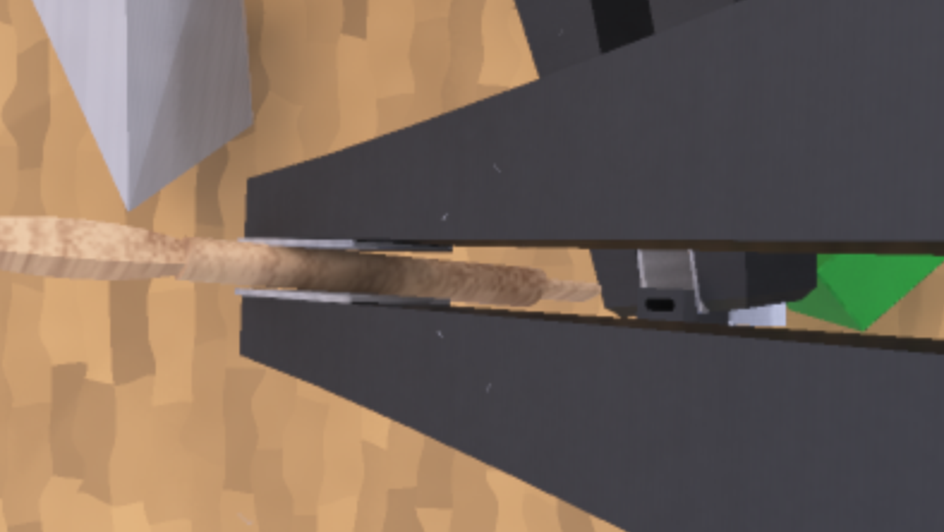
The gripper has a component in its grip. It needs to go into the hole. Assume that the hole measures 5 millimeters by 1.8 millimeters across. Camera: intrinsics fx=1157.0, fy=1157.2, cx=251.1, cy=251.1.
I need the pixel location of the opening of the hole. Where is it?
(659,304)
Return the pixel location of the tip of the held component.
(592,293)
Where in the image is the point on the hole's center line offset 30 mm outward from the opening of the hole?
(499,297)
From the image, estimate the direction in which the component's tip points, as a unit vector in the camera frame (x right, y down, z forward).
[0.95, 0.08, 0.30]
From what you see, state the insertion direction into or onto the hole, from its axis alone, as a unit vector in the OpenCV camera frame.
[0.85, 0.05, 0.53]
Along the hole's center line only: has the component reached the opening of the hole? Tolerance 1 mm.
No
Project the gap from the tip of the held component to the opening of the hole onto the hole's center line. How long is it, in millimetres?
16 mm
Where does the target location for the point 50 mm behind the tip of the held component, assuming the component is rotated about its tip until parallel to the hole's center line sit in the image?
(266,276)
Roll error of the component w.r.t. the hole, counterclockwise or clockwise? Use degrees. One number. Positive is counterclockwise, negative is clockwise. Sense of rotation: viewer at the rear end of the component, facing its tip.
20
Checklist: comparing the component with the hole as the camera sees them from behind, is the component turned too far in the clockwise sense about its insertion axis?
No
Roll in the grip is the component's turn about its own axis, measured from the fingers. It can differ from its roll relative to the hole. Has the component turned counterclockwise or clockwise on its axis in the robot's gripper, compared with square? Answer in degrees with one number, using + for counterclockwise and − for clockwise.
20
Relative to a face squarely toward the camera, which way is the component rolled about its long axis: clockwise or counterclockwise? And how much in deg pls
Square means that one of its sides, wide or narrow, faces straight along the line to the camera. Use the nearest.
Counterclockwise, 21°
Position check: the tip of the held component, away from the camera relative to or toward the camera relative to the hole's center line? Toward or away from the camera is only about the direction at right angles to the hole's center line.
Toward
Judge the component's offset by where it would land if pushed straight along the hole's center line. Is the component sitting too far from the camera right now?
No
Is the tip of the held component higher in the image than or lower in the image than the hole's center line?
Higher
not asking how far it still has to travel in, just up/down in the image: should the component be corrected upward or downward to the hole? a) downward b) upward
a
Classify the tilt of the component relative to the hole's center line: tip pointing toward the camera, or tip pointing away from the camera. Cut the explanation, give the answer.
Toward
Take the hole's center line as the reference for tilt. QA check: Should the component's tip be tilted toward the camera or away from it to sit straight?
The tip should be tilted 15° away from the camera.
